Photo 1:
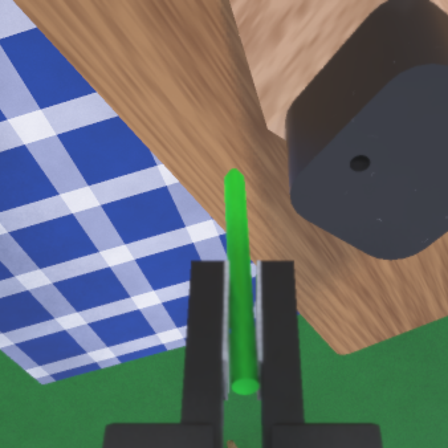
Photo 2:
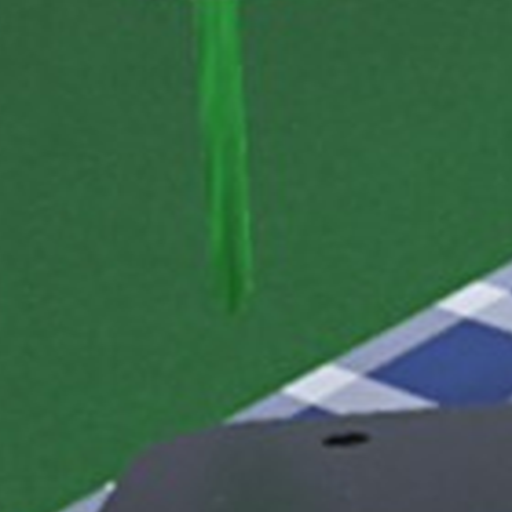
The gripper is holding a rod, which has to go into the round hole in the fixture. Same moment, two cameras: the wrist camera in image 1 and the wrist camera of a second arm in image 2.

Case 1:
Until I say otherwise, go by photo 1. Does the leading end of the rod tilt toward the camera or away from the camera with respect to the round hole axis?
Away
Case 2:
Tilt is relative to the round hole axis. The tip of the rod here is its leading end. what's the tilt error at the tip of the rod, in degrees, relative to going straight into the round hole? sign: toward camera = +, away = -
-2°
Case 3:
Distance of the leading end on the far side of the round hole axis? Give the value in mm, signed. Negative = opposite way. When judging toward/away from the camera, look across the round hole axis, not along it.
-7.9
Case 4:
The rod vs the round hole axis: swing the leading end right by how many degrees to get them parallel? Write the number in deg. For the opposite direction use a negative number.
3
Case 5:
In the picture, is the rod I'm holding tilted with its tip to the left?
Yes
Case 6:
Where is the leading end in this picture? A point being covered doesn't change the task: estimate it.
(234, 172)
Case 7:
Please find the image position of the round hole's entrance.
(359, 163)
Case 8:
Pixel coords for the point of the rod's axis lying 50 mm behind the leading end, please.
(242, 336)
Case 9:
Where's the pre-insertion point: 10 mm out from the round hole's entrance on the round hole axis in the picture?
(364, 190)
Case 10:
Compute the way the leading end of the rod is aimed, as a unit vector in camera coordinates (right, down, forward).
[-0.04, -0.75, 0.66]
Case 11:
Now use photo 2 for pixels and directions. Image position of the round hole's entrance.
(345, 439)
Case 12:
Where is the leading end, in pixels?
(231, 311)
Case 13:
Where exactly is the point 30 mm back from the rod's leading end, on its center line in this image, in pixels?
(217, 48)
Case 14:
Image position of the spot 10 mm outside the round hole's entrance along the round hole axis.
(336, 346)
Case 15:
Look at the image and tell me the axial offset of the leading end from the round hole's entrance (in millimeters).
8.2 mm
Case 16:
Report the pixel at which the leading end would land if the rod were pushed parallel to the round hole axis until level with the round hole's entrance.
(239, 380)
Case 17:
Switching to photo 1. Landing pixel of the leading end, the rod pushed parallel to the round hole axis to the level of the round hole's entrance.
(234, 150)
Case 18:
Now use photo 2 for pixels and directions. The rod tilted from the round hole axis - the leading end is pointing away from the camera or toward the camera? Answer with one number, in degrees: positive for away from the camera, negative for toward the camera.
1
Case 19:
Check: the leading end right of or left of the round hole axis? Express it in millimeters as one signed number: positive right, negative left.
-10.6
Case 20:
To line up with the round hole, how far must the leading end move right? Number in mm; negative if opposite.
10.6
